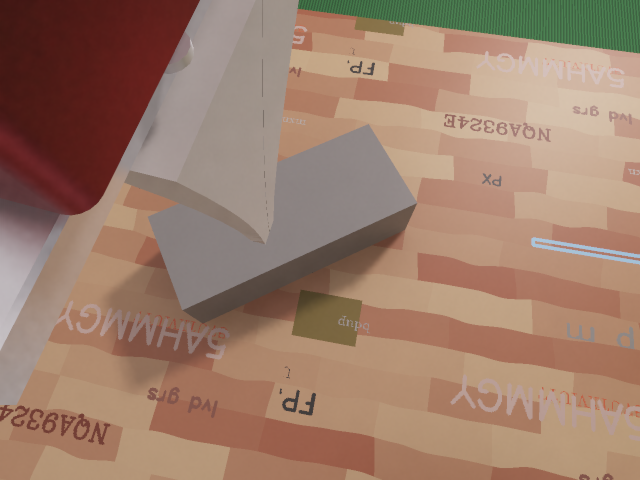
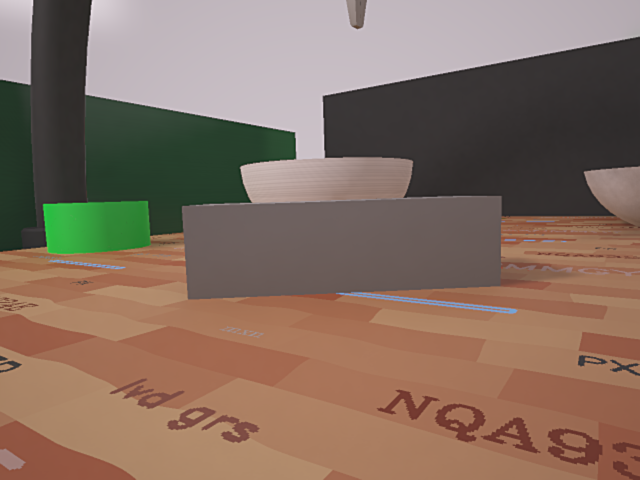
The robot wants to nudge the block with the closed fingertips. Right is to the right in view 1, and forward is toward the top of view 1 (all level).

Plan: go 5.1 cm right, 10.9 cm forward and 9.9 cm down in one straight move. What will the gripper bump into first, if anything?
Nothing
